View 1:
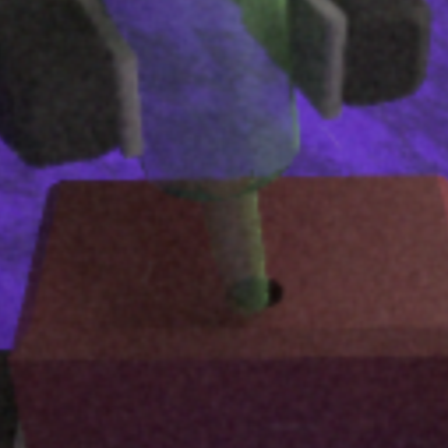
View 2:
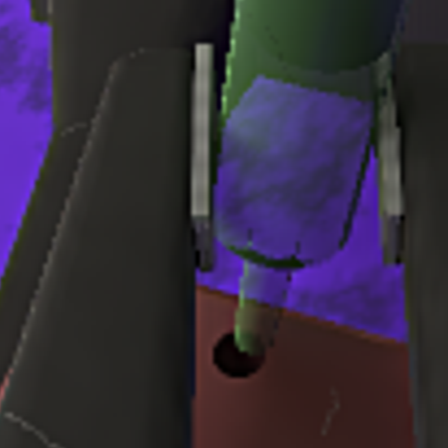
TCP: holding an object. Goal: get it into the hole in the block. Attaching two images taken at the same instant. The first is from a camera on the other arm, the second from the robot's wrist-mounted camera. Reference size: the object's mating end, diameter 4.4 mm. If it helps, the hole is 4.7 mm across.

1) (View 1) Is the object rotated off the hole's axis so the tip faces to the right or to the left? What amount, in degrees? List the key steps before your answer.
Tip at (247, 299)
20 mm back along its center line: (211, 102)
If it were straight, that would be at (243, 72)
The difference has a component of 32.2 px to the left
At about 14.14 px/mm, that's 32.2 / 14.14 = 2.3 mm
Its tail end leans asin(2.3 / 20) = 7° that way, so its tip points to the right
Final answer: 7° right
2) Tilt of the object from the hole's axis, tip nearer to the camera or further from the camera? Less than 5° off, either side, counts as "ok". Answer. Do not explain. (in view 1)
Further
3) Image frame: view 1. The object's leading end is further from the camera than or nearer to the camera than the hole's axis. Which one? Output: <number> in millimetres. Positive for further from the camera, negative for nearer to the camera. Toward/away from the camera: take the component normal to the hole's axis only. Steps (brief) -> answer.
View 1: tip at (247, 299), hole at (257, 292)
View 2: tip at (254, 338), hole at (239, 354)
Let g be the gap along the axis, d the offset away from view 1's camera, and s the offset to the right in view 1
s ≈ -0.8 mm
In view 1 it looks -0.5 mm out along the axis: 0.81 g + 0.59 d = -0.5
In view 2 it looks 1.2 mm out along the axis: 0.5 g - 0.79 d + 0.37 s = 1.2
Solving: g = 0.5 mm, d = -1.6 mm
Final answer: -1.6
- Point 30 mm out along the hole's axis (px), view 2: (218, 142)
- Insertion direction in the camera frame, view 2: [0.04, 0.61, 0.79]
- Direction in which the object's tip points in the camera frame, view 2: [-0.13, 0.70, 0.70]
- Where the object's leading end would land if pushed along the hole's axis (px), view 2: (254, 341)
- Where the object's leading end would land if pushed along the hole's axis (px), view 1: (247, 304)
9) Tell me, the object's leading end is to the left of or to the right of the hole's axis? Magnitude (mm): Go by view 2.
1.4 mm right
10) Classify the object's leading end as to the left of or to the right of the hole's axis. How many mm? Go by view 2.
1.4 mm right
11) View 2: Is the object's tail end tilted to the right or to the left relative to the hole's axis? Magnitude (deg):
10° right
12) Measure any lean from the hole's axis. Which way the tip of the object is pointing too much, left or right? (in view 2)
It points too much to the left.
